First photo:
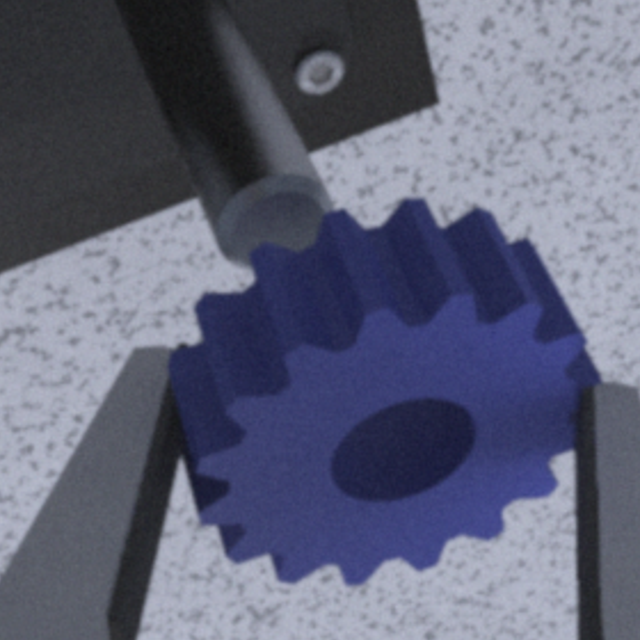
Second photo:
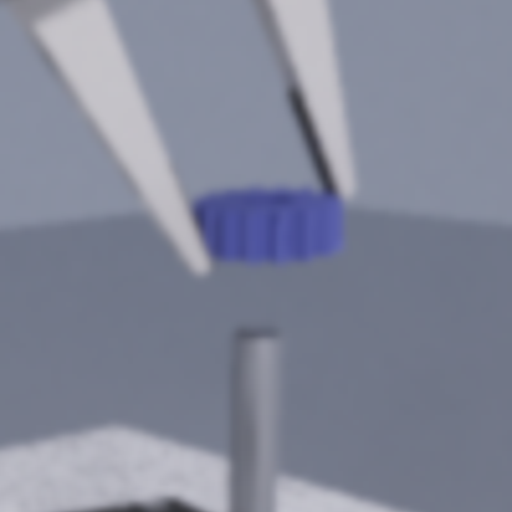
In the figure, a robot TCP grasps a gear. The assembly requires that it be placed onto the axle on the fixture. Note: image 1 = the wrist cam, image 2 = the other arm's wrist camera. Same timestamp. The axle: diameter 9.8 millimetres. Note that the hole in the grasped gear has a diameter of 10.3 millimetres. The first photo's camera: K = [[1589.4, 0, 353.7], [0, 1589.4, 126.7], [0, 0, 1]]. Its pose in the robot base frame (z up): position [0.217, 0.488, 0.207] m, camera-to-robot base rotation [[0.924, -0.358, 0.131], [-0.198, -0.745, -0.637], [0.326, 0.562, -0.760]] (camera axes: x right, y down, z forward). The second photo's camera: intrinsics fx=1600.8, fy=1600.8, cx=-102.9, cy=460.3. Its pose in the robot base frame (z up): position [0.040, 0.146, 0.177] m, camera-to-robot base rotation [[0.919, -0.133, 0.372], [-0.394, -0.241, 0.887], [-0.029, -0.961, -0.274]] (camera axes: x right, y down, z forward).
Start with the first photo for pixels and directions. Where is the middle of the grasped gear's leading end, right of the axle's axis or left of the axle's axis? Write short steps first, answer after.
Leading end at [363, 350], axle at [278, 231]
Gap along the axis ≈ 15.6 mm
Pushed straight on, it lands at [298, 218]
Its miss has a component of 23.2 px right
Scale that way ≈ 12.7 px/mm
Offset = 23.2 / 12.7 = 1.8 mm
Final answer: right
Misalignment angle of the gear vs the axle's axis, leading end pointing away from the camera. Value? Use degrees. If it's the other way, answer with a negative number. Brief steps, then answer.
If it were straight, the gear would be seen about 48° from end-on
It's seen about 50° from end-on
Its back end leans 50 - 48 = 2° away from the camera, so its leading end points towards the camera
Final answer: -2
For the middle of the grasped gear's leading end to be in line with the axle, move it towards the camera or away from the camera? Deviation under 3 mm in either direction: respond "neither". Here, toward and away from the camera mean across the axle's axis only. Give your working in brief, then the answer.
The first photo: leading end at [363, 350], axle at [278, 231]
The second photo: leading end at [266, 247], axle at [258, 328]
Let g be the gap along the axis, d the offset away from the first photo's camera, and s the offset to the right in the first photo
s ≈ 1.8 mm
In the first photo it looks 10.3 mm out along the axis: 0.68 g + 0.74 d - 0.01 s = 10.3
In the second photo it looks 15.6 mm out along the axis: 0.98 g - 0.15 d + 0.13 s = 15.6
Solving: g = 15.6 mm, d = -0.4 mm
Final answer: neither
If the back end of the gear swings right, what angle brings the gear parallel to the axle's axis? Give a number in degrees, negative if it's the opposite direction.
+3
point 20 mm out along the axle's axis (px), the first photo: [362, 408]
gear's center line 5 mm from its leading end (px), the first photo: [384, 402]
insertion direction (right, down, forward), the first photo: [-0.33, -0.56, 0.76]
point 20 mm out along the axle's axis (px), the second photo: [261, 226]
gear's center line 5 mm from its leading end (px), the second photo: [267, 222]
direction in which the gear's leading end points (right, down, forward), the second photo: [0.06, 0.94, 0.33]
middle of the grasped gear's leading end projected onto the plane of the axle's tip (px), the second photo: [263, 327]
